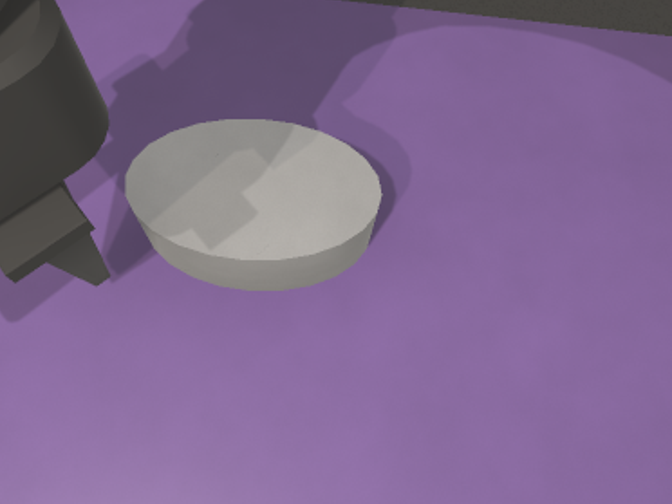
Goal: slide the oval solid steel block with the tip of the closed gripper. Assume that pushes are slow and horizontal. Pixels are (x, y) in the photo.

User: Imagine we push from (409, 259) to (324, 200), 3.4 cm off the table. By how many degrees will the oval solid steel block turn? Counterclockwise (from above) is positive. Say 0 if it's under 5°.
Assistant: 8

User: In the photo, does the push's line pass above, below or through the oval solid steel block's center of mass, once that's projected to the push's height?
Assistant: Above it

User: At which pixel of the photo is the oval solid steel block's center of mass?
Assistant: (255, 206)

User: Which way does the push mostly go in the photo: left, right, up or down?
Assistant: left
